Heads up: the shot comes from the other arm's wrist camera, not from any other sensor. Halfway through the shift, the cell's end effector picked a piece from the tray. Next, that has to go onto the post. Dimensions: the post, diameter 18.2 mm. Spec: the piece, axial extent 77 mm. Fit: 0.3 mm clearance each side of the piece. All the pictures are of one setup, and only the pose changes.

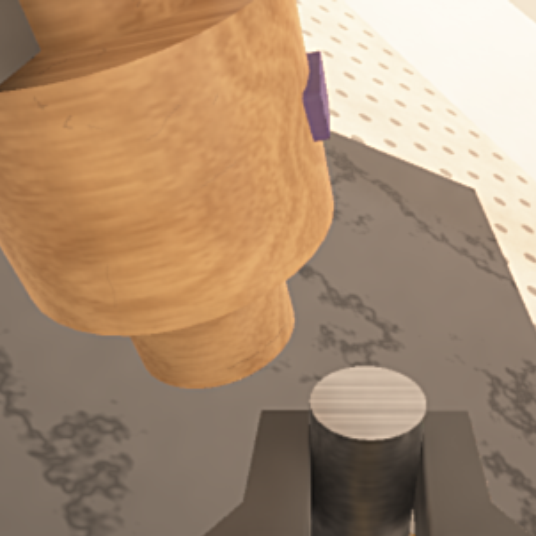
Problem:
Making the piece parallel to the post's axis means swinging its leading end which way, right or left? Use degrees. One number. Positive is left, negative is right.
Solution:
10.8

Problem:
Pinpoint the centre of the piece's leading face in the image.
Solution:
(217, 333)

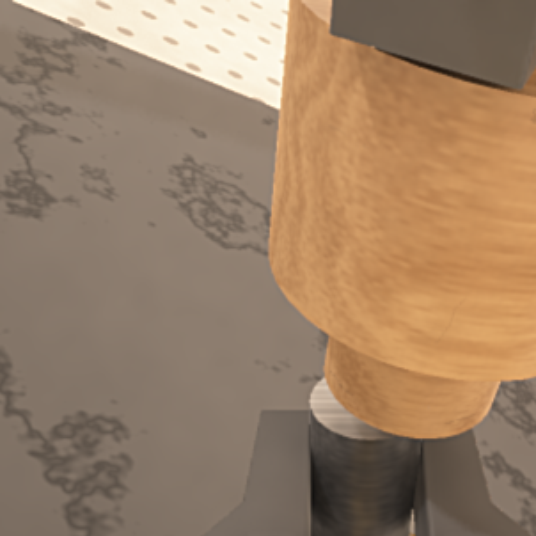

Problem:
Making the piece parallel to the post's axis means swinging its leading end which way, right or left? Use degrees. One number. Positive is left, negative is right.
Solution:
-7.5

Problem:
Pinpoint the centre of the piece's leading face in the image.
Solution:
(408, 378)

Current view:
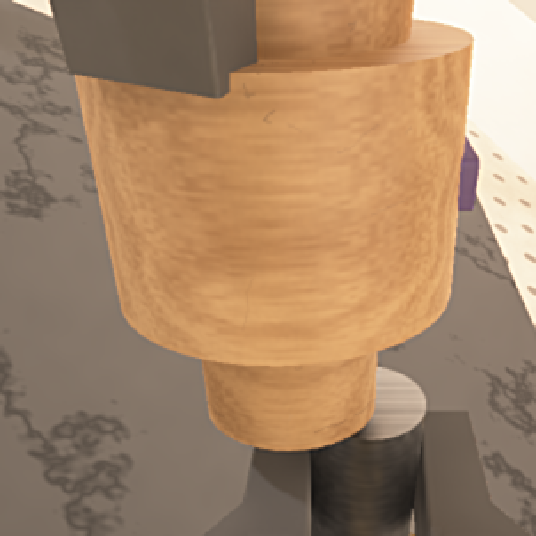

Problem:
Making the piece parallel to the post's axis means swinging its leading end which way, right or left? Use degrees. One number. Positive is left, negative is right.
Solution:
1.3

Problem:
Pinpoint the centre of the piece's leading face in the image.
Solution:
(292, 403)

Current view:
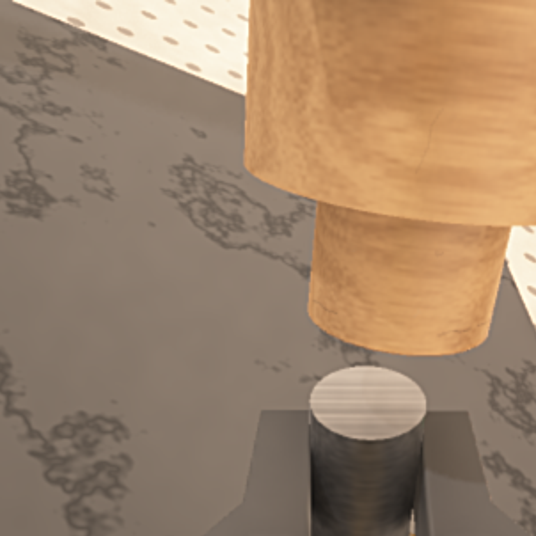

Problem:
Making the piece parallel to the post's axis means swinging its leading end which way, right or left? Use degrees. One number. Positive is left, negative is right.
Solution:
-3.9

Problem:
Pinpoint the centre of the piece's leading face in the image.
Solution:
(397, 319)
